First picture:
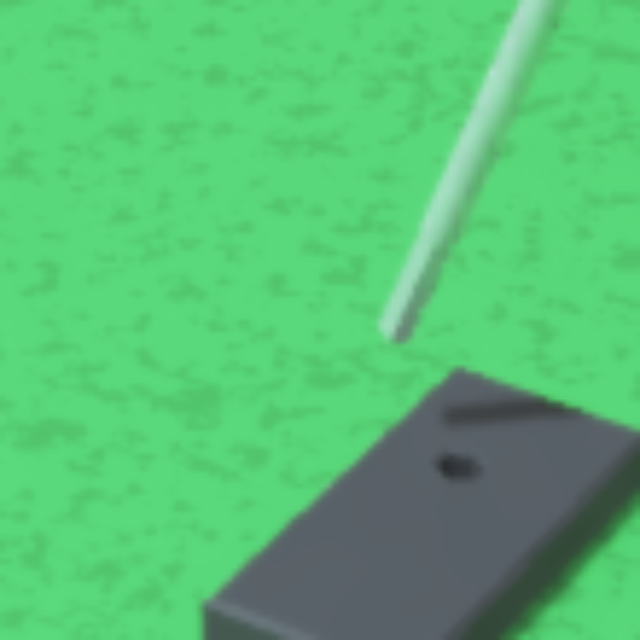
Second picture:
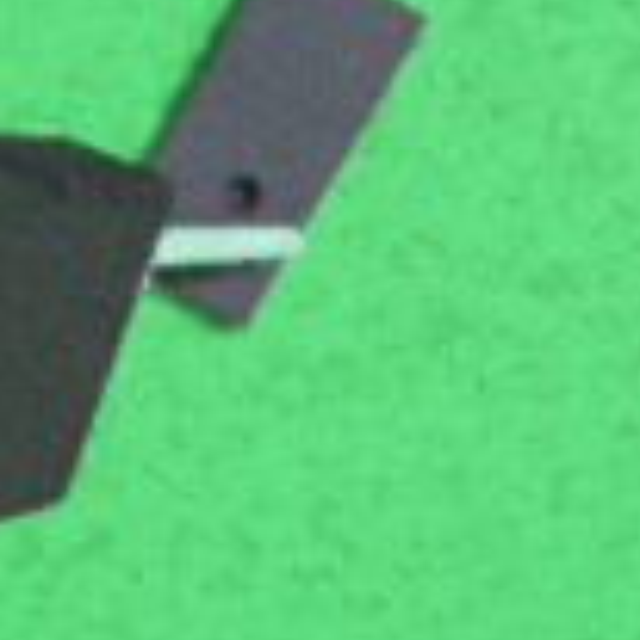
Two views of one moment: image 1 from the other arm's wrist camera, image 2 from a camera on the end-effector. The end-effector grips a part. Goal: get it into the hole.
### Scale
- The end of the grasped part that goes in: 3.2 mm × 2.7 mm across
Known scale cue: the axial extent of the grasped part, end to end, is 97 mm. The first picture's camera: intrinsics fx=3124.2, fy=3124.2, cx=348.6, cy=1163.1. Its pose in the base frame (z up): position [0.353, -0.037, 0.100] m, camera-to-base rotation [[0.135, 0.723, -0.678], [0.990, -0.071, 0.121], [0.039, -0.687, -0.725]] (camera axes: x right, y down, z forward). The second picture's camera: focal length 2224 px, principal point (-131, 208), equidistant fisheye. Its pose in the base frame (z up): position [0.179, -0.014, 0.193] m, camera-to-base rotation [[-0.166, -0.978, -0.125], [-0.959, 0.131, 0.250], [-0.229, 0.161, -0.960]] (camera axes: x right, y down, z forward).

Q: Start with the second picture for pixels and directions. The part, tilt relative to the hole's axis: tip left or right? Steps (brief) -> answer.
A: Tip at (290, 241)
30 mm back along its center line: (182, 246)
If it were straight, that would be at (275, 300)
The difference has a component of 96.7 px left
At about 11.07 px/mm, that's 96.7 / 11.07 = 8.7 mm
Its tail end leans asin(8.7 / 30) = 17° that way, so its tip points right
So: Right
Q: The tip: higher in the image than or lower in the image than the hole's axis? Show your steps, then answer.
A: Tip at (290, 241), hole at (241, 195)
Gap along the axis ≈ 9.8 mm
Pushed straight in, it lands at (294, 225)
Its miss has a component of 28.6 px down in the image
Scale that way ≈ 9.15 px/mm
Offset = 28.6 / 9.15 = 3.1 mm
So: Lower
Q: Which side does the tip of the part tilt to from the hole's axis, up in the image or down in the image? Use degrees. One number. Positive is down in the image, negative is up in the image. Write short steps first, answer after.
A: Tip at (290, 241)
30 mm back along its center line: (182, 246)
If it were straight, that would be at (275, 300)
The difference has a component of 46.6 px up in the image
At about 10.82 px/mm, that's 46.6 / 10.82 = 4.3 mm
Its tail end leans asin(4.3 / 30) = 8° that way, so its tip points down in the image
So: 8
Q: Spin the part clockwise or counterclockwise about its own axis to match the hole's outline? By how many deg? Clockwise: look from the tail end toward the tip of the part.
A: Hard to tell from this view: somewhere between 21° clockwise and 29° counterclockwise. I'd look again from closer, or from another side.
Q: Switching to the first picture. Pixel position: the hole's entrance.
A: (461, 464)
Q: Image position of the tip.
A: (395, 331)
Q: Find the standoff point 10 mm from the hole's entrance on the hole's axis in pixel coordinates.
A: (469, 354)
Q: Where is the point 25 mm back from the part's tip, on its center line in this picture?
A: (511, 75)
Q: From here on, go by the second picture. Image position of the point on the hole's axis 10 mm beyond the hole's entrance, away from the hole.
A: (235, 210)
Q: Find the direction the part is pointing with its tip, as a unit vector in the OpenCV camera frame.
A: [0.50, 0.00, 0.87]
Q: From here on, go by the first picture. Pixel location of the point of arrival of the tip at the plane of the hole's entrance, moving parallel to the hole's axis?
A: (389, 438)
